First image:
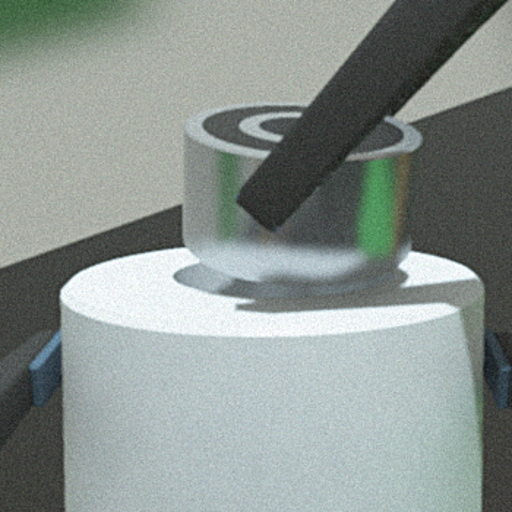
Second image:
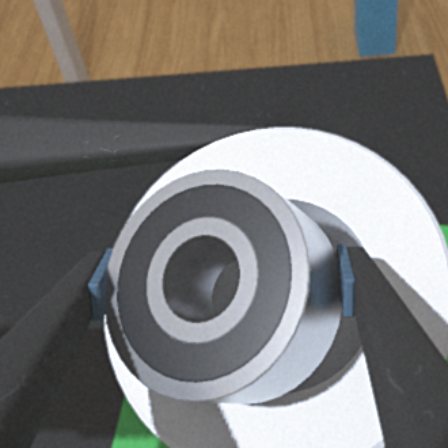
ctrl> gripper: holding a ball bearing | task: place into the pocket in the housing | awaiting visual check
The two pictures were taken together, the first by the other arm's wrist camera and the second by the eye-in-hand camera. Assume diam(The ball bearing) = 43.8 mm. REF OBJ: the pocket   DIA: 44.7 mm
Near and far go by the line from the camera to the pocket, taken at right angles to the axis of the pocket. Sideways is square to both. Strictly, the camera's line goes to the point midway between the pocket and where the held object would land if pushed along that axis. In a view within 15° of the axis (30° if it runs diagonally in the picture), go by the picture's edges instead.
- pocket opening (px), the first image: (284, 272)
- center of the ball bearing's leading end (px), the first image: (297, 235)
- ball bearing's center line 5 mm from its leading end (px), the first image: (299, 211)
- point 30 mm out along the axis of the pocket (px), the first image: (283, 124)
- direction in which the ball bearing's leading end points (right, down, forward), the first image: [-0.06, 0.95, 0.30]
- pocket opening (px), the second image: (277, 289)
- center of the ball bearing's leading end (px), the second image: (246, 295)
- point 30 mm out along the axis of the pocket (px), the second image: (258, 252)
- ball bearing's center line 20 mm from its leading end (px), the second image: (204, 279)
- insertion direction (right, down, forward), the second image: [0.13, 0.46, 0.88]
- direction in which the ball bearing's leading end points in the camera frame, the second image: [0.37, 0.37, 0.85]
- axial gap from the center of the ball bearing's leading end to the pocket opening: 8.3 mm
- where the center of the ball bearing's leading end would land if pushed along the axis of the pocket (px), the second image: (252, 303)
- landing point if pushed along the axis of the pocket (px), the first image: (297, 278)
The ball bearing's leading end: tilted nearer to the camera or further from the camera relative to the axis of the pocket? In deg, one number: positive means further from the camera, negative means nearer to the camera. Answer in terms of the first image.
14
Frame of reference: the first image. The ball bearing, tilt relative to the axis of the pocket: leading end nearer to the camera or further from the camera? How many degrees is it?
further, 14°
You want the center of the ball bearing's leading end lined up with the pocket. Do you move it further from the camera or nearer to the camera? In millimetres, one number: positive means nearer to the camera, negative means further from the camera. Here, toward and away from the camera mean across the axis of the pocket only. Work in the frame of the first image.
-6.1
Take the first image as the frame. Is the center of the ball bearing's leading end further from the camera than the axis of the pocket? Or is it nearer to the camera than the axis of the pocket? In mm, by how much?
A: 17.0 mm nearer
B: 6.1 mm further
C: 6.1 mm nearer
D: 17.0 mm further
C
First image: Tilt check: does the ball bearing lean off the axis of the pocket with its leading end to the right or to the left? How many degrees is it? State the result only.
left, 3°
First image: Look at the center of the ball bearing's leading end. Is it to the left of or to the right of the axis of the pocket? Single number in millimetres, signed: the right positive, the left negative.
2.7
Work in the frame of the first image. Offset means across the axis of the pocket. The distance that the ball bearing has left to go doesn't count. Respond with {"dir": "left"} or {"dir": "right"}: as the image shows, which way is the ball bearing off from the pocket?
{"dir": "right"}
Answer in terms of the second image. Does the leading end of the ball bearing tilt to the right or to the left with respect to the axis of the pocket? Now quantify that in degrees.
right, 14°
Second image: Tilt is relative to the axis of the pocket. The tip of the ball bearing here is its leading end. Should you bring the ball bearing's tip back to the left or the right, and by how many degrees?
The left, 14°
